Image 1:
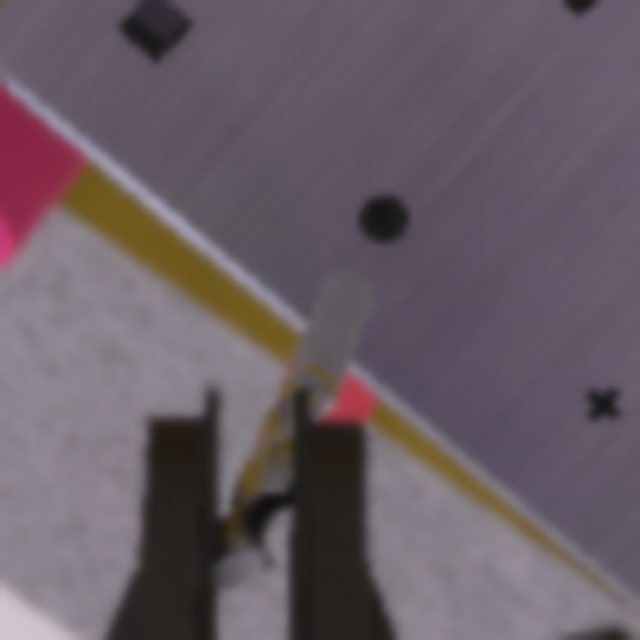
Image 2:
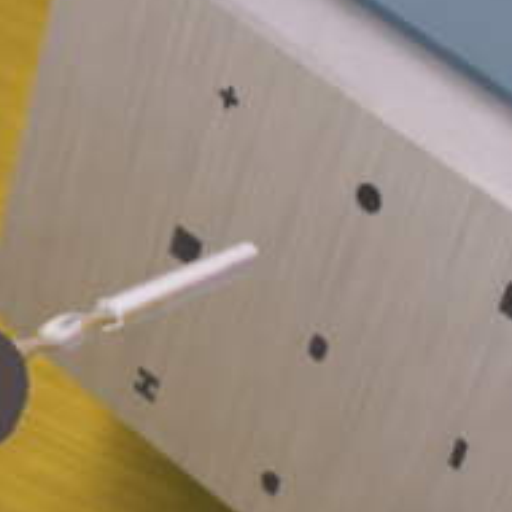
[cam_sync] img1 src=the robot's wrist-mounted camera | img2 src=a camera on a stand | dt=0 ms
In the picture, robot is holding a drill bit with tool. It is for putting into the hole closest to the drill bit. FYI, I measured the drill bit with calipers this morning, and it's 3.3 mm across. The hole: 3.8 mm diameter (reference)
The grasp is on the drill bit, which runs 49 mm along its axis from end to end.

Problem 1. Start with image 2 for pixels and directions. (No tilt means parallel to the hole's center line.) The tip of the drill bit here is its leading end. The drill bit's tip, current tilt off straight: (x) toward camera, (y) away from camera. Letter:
y

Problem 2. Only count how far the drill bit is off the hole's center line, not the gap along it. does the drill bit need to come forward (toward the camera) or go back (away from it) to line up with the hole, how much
back, 3.2 mm
